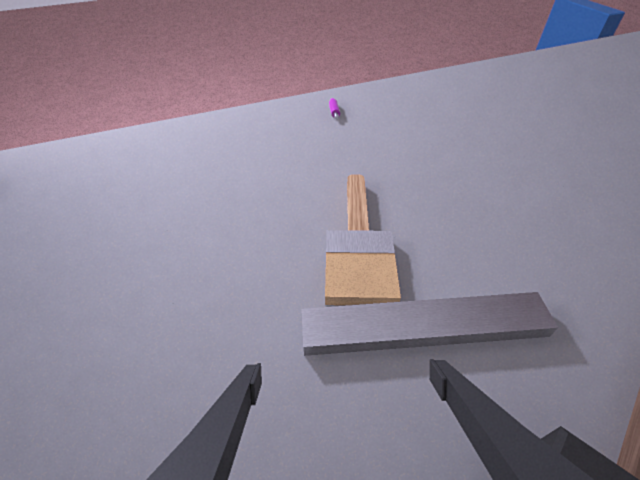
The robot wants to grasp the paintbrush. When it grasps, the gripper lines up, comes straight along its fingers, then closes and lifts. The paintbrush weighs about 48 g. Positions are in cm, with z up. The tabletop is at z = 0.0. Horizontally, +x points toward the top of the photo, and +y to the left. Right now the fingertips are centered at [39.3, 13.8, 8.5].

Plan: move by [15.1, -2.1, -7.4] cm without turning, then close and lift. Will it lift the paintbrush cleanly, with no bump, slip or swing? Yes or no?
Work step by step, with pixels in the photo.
Open fingertips: [315, 239] and [401, 237]
Their height above the table: 1.1 cm
Way in: clear.
The fingers overlap it by 0.8 cm from their tips.
Width at the pads: 5.8 cm
Once gripped, the pads press on it head-on.
Weight: about 48 g
Center of mass: [359, 243]
The pads can hold that.
Answer: Yes

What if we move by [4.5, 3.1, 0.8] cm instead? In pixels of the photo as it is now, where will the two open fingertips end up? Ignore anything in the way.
[210, 284] and [355, 280]

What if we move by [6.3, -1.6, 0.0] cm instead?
[300, 264] and [433, 261]

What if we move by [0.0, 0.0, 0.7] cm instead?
[259, 366] and [432, 362]

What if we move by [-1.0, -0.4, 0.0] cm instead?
[269, 395] and [443, 391]

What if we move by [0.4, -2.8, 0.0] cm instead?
[322, 363] and [487, 359]

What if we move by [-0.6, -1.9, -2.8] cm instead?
[304, 406] and [456, 403]

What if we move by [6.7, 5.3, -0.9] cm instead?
[188, 270] and [315, 267]

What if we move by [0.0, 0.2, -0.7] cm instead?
[260, 379] and [422, 375]
